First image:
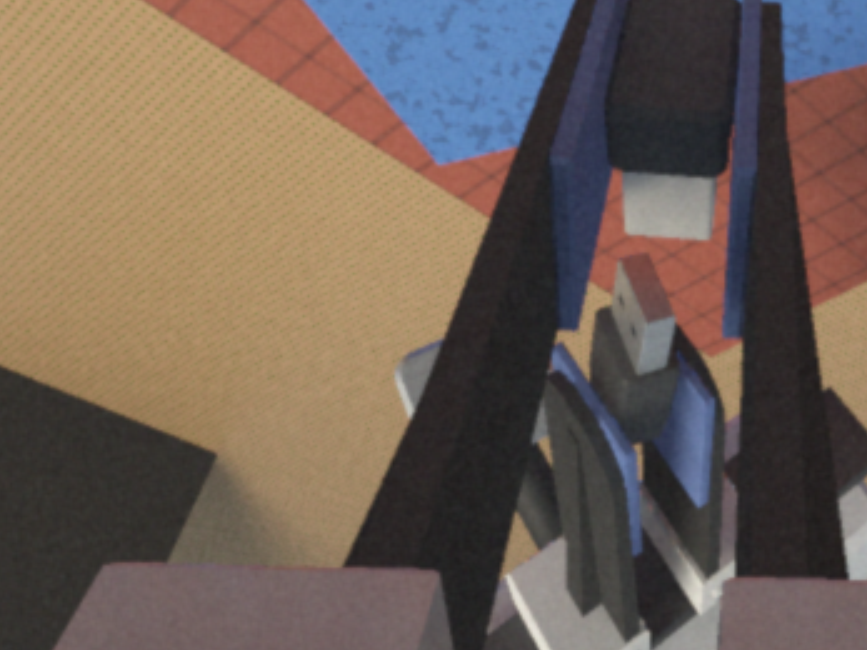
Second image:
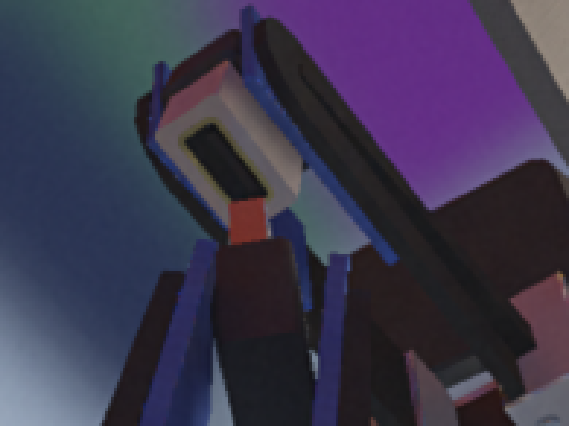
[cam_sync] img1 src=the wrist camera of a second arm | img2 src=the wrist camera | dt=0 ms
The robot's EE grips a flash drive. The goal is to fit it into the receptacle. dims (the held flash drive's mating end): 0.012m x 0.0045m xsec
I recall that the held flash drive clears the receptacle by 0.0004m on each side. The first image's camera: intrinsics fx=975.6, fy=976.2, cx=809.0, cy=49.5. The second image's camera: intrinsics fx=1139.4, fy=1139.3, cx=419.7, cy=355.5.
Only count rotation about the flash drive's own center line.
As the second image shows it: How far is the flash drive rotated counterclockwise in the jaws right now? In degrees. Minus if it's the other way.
12.8
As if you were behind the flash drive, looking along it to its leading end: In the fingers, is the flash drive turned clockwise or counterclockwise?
counterclockwise
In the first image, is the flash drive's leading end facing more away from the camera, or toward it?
toward
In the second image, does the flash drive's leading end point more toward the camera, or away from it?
away
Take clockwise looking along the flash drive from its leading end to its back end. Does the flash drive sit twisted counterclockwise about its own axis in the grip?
no
